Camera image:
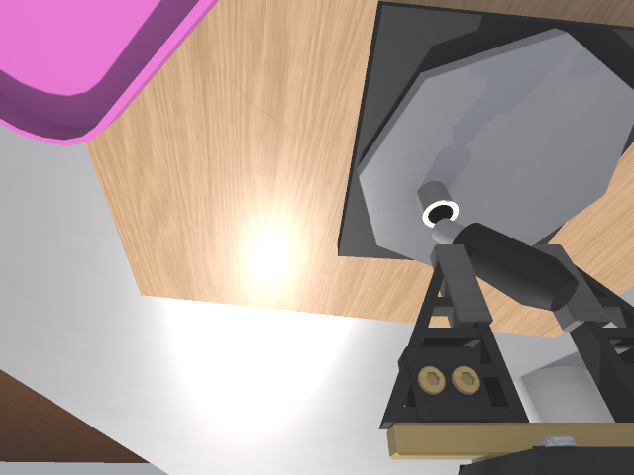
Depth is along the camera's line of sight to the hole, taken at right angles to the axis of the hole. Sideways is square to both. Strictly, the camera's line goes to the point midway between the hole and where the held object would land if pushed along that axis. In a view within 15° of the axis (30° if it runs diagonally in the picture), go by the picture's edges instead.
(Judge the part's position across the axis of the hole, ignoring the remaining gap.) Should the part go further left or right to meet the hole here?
right
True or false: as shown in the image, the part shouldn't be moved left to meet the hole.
True
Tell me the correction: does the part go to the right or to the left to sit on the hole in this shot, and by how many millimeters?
To the right, 2.6 millimeters
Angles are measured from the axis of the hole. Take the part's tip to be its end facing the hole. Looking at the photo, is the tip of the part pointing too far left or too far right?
It's pointing too far left.
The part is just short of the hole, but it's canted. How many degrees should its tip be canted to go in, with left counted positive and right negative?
-29°
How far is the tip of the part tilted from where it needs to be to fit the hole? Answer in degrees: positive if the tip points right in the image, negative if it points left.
-29°
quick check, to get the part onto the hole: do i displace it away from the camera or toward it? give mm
away from the camera, 1.7 mm
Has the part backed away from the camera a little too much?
No
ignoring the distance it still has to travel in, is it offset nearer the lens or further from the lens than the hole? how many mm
nearer the lens, 1.7 mm
